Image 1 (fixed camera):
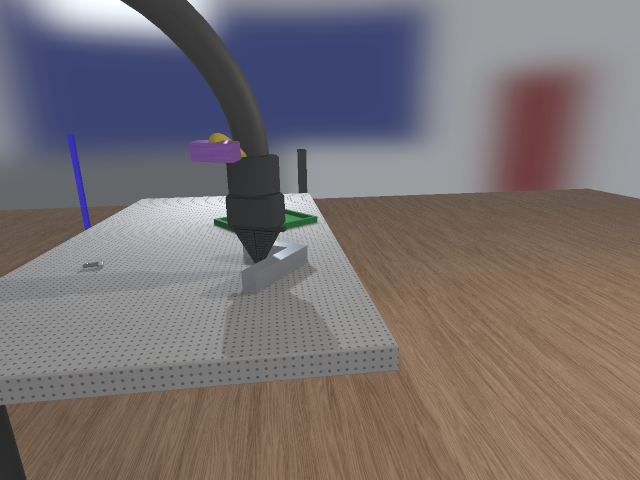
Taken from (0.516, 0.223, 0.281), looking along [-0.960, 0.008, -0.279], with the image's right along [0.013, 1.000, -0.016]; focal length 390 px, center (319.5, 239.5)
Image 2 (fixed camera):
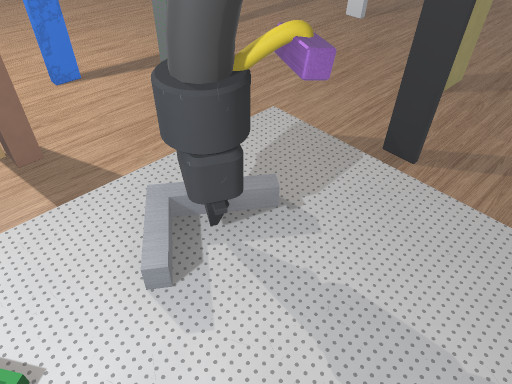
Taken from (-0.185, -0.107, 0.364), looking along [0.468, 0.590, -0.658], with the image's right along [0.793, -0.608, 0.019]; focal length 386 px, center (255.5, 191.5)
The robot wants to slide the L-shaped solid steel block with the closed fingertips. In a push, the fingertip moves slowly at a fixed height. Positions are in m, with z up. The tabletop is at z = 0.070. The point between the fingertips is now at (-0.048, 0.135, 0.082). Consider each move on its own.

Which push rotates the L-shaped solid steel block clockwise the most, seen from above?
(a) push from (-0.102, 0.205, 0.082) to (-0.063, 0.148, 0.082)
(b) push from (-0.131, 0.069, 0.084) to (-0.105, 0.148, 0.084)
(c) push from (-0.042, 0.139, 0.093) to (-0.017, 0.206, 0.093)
(b)

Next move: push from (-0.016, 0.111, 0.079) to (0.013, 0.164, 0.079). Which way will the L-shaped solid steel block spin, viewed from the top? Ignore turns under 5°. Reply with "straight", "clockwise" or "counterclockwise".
counterclockwise

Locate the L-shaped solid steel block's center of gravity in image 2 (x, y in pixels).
(193, 212)

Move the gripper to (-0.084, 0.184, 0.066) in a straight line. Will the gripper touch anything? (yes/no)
yes

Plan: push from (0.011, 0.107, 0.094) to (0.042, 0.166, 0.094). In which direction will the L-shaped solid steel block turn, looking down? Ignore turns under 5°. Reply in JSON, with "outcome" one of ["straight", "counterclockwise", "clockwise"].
{"outcome": "counterclockwise"}

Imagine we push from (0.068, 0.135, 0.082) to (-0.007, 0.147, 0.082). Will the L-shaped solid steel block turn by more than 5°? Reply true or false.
false

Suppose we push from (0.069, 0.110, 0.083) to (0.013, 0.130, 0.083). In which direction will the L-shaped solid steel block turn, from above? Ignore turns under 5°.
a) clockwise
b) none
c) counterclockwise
b

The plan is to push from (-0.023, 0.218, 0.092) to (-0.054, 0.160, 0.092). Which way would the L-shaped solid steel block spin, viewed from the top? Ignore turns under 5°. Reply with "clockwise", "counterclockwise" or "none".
none

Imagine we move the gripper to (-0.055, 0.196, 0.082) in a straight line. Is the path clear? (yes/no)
no

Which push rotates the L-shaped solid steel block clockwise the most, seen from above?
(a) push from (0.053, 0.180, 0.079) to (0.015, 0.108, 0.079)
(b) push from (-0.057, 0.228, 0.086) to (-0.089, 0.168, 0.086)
(a)

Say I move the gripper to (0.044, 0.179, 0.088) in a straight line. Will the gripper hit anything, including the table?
Yes.
